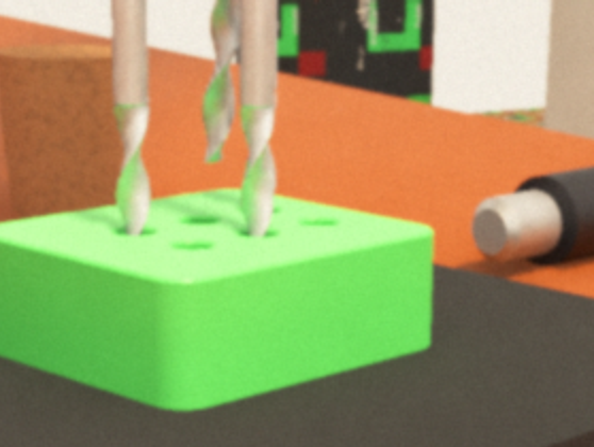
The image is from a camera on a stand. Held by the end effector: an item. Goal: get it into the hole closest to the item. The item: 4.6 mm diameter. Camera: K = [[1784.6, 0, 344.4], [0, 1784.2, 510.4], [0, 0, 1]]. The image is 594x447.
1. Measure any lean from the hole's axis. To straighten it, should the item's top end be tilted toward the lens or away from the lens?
Away from the lens, 6 degrees.
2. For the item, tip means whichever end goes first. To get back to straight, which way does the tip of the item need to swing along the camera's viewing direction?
Toward the camera
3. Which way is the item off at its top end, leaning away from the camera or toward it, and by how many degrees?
Toward the camera, 6°
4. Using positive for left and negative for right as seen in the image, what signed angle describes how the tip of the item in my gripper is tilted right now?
6°
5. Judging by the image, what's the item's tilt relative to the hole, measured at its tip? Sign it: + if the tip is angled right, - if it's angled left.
-6°
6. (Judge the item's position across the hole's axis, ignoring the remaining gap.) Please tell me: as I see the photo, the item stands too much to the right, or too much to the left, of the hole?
Too much to the right
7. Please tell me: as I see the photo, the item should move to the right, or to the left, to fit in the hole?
To the left
